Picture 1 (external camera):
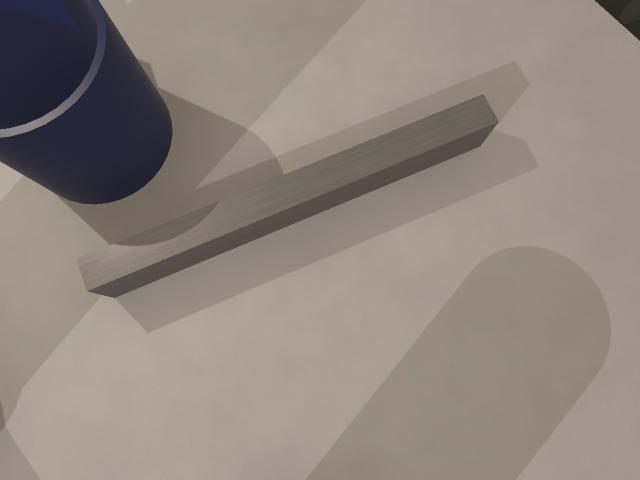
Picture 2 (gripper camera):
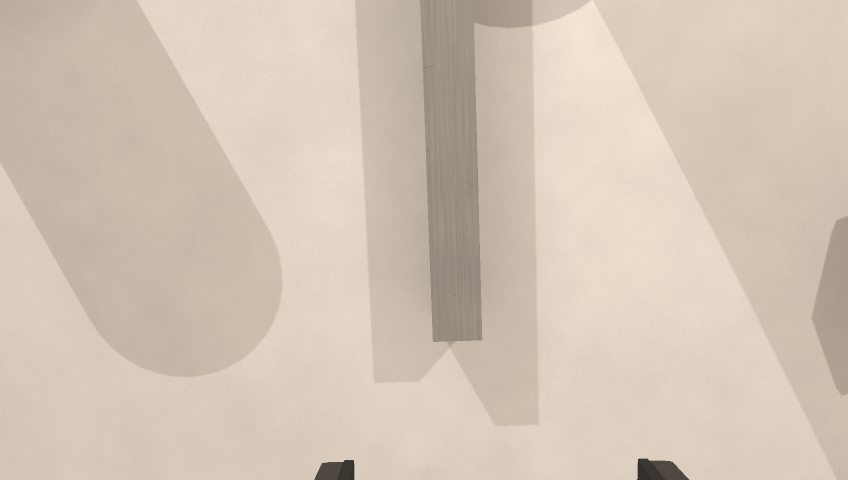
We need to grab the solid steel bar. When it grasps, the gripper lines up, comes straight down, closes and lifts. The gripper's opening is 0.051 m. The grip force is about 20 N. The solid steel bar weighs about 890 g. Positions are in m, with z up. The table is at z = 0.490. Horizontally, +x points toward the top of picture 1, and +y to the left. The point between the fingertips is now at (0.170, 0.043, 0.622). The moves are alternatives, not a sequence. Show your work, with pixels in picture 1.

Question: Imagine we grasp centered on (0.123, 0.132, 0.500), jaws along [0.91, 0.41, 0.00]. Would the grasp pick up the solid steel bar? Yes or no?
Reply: Open fingertips: (288, 165) and (326, 249)
Their height above the table: 0.010 m
Way in: clear.
The fingers overlap it by 0.020 m from their tips.
Width at the pads: 0.016 m
Once gripped, the pads press on it head-on.
Weight: about 890 g
Center of mass: (295, 197), 0.004 m horizontally from the middle of where it's gripped
The pads can hold that.
Answer: Yes

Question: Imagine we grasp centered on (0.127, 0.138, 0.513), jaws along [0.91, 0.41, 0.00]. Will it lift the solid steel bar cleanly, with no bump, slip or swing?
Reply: Open fingertips: (274, 149) and (314, 236)
Their height above the table: 0.023 m
Way in: clear.
The fingers overlap it by 0.007 m from their tips.
Width at the pads: 0.016 m
Once gripped, the pads press on it head-on.
Weight: about 890 g
Center of mass: (295, 197), 0.000 m horizontally from the middle of where it's gripped
The pads can hold that.
Answer: Yes

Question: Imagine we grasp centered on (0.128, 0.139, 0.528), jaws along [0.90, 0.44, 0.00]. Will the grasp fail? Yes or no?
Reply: Open fingertips: (268, 135) and (314, 226)
Their height above the table: 0.038 m
Way in: clear.
Between the pads: nothing. They close 0.007 m short of it.
Answer: Yes
